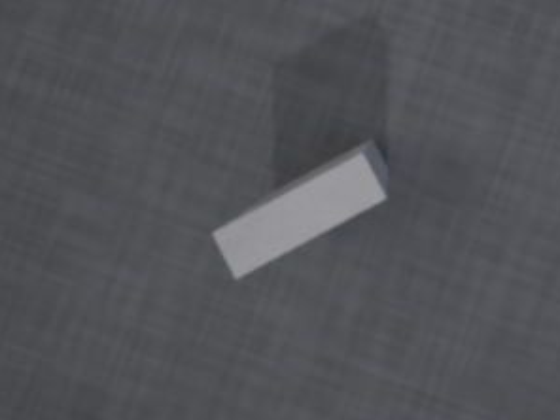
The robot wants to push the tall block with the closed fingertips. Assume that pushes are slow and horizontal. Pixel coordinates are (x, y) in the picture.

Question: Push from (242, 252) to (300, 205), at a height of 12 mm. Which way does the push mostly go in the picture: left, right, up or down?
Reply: right

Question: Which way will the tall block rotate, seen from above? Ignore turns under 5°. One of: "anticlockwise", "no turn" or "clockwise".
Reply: no turn
